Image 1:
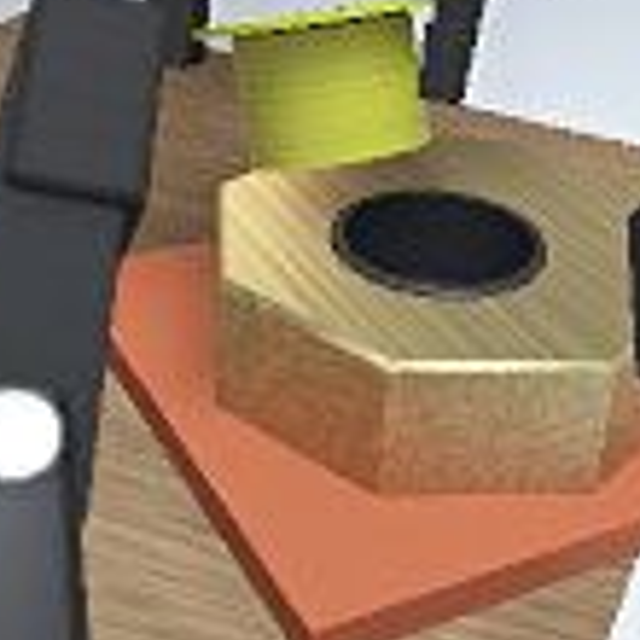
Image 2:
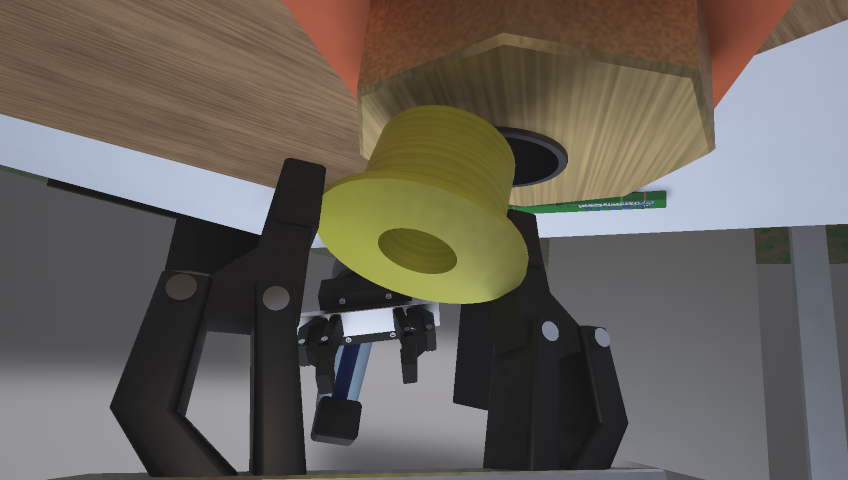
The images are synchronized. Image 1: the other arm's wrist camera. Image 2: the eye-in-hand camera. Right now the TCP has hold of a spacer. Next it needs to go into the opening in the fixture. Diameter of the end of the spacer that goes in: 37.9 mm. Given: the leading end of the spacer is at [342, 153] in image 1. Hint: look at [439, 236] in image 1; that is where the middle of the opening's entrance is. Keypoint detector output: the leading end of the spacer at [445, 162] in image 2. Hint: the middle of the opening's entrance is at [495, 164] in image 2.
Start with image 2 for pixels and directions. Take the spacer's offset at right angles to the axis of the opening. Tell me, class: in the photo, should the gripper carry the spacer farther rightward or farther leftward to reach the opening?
It should carry it farther rightward.
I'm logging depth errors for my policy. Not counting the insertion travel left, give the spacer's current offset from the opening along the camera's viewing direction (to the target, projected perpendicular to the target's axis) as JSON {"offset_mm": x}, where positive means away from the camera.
{"offset_mm": -22.1}
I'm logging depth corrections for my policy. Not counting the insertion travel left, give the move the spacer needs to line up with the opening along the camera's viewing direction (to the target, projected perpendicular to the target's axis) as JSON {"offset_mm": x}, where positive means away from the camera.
{"offset_mm": 22.1}
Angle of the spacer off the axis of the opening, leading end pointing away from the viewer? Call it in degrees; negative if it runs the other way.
21
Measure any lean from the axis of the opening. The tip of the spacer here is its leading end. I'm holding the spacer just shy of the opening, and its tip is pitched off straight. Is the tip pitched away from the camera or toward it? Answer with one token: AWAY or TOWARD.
AWAY
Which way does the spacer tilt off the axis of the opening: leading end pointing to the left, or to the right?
Right
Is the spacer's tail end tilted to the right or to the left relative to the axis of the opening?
Left
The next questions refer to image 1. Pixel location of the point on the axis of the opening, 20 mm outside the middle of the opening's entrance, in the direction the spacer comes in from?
[449, 147]
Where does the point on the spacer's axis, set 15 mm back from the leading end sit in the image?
[330, 82]
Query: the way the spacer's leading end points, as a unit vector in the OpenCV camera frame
[0.15, 0.97, 0.19]
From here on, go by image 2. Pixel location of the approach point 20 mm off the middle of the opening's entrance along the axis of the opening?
[490, 223]
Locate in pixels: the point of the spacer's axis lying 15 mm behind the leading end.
[432, 204]
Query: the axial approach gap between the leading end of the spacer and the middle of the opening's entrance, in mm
9.7
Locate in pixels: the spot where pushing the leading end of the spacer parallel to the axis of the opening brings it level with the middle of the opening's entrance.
[448, 129]
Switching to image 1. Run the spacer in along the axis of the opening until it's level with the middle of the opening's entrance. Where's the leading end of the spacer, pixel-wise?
[339, 194]
